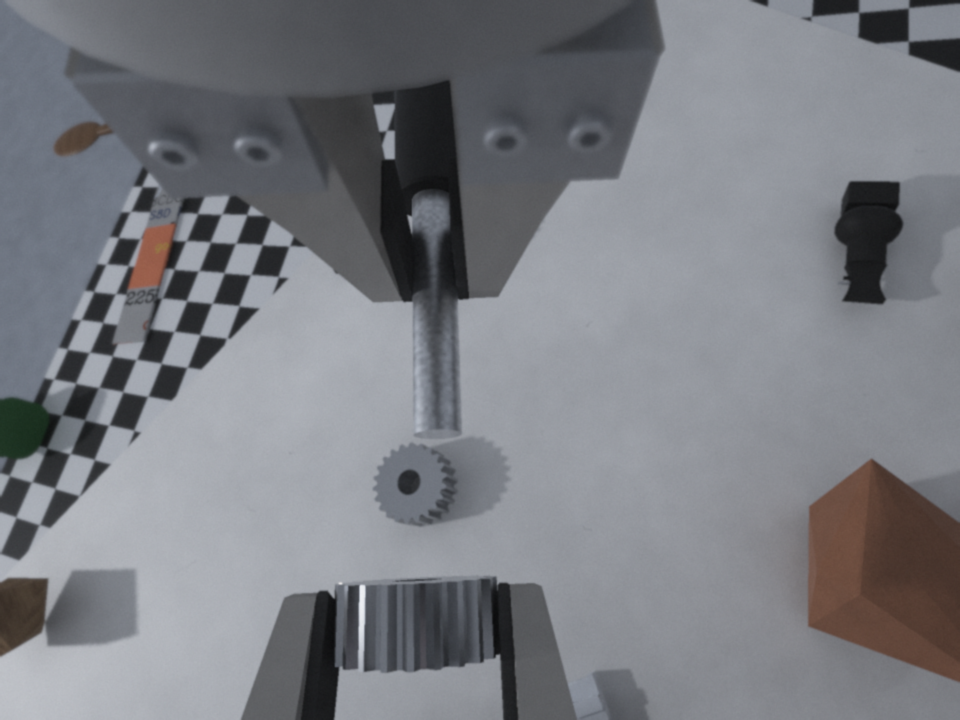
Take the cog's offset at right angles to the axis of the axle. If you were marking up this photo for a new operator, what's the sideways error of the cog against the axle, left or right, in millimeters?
Left, 4.3 mm
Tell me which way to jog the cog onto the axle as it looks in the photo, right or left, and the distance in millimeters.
Right, 4.3 millimeters
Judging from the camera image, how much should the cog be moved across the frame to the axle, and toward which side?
4.3 mm toward the right
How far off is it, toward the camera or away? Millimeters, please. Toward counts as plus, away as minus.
-15.8 mm
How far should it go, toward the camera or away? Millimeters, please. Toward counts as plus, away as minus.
+15.8 mm
